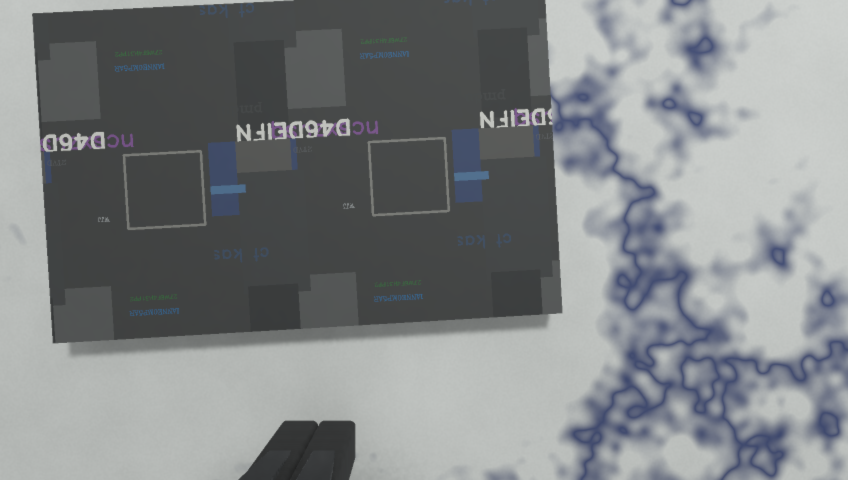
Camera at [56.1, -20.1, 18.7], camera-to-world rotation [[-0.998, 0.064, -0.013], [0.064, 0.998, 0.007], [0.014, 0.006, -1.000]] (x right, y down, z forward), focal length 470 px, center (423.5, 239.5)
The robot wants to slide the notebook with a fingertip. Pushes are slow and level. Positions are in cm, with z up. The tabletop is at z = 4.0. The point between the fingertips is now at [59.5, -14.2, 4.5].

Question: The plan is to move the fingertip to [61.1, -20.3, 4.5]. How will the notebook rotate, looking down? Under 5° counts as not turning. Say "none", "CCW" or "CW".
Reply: CW
